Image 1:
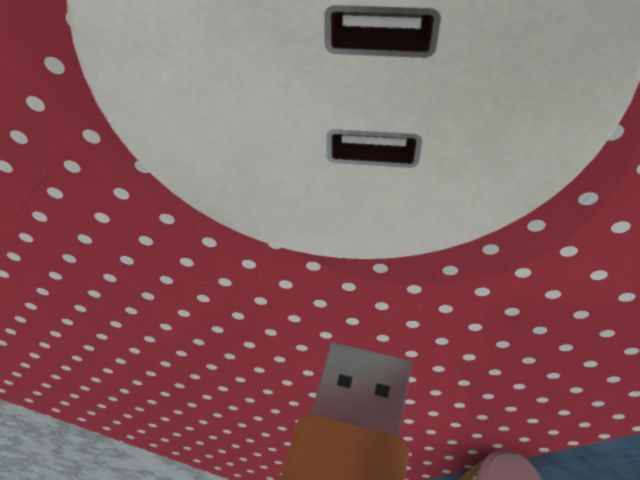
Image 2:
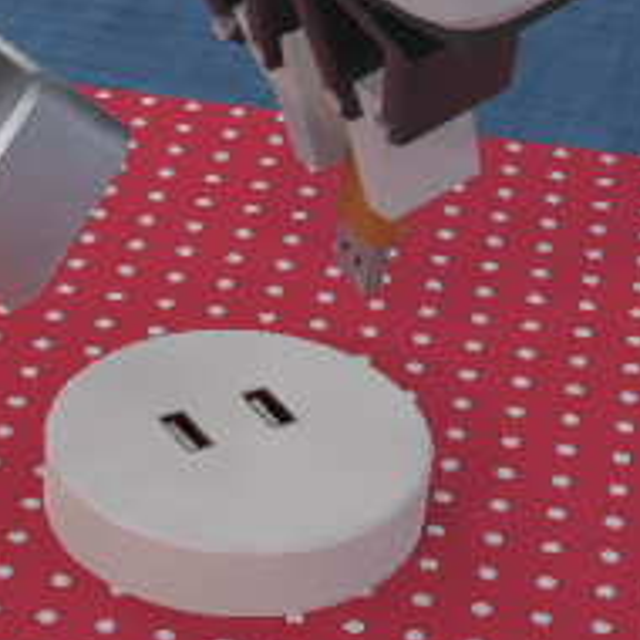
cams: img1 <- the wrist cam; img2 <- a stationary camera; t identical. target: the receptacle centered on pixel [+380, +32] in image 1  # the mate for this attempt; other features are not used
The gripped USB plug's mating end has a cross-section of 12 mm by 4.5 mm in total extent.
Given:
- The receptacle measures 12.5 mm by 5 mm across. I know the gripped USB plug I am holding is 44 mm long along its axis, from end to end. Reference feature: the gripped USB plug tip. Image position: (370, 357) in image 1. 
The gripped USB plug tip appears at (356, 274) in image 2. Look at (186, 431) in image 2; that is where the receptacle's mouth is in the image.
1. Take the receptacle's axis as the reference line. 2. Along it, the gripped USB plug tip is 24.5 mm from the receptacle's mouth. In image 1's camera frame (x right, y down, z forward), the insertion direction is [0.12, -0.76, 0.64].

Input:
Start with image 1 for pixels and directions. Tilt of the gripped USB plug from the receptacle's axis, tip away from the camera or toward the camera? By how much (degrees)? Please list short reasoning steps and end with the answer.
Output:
If it were straight, the gripped USB plug would be seen about 62° from end-on
It's seen about 62° from end-on
Its back end leans 62 - 62 = 0°
Answer: 0°
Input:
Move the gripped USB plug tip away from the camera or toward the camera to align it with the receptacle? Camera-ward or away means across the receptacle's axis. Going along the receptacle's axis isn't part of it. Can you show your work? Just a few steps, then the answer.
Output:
Image 1: tip at (370, 357), receptacle at (380, 32)
Image 2: tip at (356, 274), receptacle at (186, 431)
Let g be the gap along the axis, d the offset away from image 1's camera, and s the offset to the right in image 1
s ≈ 1.8 mm
In image 1 it looks 45.1 mm out along the axis: 0.49 g + 0.87 d - 0.02 s = 45.1
In image 2 it looks 32.3 mm out along the axis: 0.82 g + 0.3 d + 0.49 s = 32.3
Solving: g = 24.4 mm, d = 38.2 mm
Answer: Toward
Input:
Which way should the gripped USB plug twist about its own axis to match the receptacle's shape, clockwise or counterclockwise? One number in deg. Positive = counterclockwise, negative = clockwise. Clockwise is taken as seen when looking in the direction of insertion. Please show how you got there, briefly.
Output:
Across its tip, its midline runs from (330, 348) to (410, 367)
Matched to the receptacle, that would run from (330, 348) to (410, 366)
So it's rolled about 2° clockwise
Answer: 2
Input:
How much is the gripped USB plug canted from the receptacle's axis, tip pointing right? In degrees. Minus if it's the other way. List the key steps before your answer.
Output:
Tip at (370, 357)
10 mm back along its center line: (355, 421)
If it were straight, that would be at (365, 423)
The difference has a component of 10.2 px left
At about 7.37 px/mm, that's 10.2 / 7.37 = 1.4 mm
Its back end leans asin(1.4 / 10) = 8° that way, so its tip points right
Answer: 8
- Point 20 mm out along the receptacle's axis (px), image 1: (371, 135)
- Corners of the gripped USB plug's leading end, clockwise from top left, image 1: (331, 340), (412, 359), (408, 374), (330, 355)
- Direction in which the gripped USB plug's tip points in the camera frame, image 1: [0.26, -0.74, 0.62]
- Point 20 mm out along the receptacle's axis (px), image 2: (191, 345)
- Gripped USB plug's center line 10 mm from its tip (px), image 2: (365, 233)
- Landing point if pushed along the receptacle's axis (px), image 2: (345, 379)
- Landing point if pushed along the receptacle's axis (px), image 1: (378, 232)
